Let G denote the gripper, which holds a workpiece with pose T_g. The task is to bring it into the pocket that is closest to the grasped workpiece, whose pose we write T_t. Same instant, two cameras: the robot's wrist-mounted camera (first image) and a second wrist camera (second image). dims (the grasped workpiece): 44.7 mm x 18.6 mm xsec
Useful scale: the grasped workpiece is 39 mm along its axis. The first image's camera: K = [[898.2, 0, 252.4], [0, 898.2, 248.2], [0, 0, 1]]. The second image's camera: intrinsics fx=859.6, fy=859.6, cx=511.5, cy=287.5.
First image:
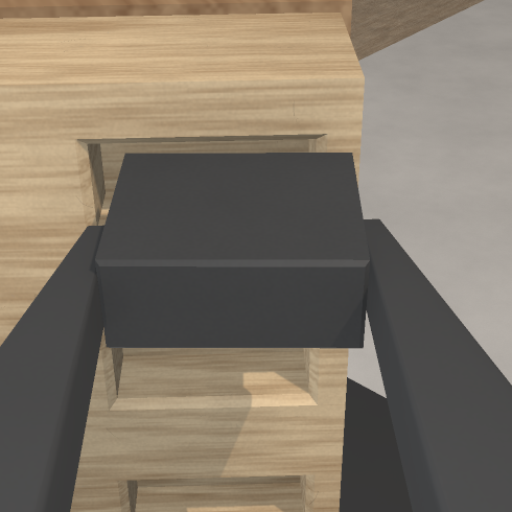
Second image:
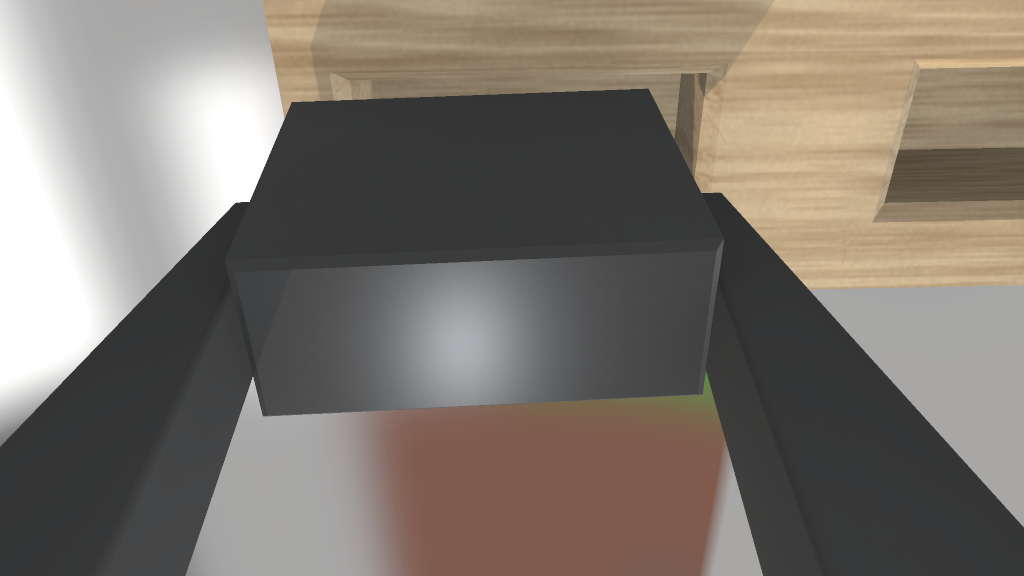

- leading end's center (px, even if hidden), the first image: (239, 191)
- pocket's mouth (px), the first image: (203, 189)
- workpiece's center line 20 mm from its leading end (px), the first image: (236, 246)
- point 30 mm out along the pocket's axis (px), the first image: (201, 270)
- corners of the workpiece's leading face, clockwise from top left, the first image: (130, 154), (347, 154), (343, 227), (137, 227)
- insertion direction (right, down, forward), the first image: [-0.03, -0.53, 0.85]
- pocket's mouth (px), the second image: (529, 153)
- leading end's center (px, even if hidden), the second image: (474, 160)
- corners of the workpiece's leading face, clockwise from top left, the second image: (300, 105), (640, 92), (632, 210), (319, 223)
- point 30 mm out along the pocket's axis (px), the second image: (536, 284)
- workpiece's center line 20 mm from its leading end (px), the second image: (477, 237)
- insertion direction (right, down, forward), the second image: [-0.01, -0.59, 0.81]
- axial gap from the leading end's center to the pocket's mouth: 1.4 mm
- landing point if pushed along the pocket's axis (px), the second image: (474, 155)
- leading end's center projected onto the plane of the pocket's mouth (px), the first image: (239, 188)
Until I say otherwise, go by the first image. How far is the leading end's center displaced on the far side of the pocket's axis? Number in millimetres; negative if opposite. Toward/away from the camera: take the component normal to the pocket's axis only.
-0.3
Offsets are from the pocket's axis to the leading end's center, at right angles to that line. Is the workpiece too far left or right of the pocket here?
right
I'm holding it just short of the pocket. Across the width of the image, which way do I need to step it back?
To the left.
